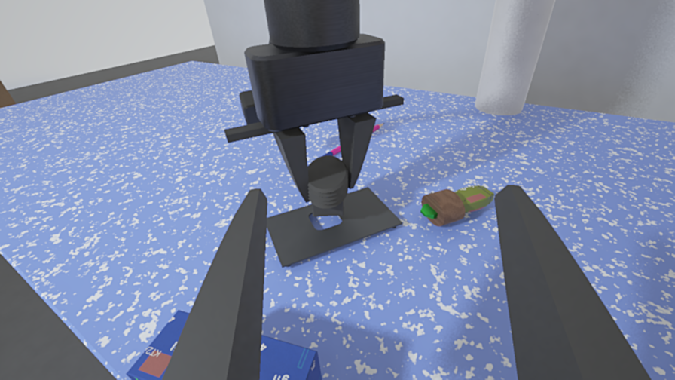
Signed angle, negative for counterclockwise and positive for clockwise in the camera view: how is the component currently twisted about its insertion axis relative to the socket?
23.8°
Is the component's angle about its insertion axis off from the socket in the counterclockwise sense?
No.
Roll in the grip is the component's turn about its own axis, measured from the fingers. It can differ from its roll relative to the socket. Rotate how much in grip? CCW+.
+23.8°
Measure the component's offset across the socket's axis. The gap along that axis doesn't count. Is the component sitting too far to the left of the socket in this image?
No
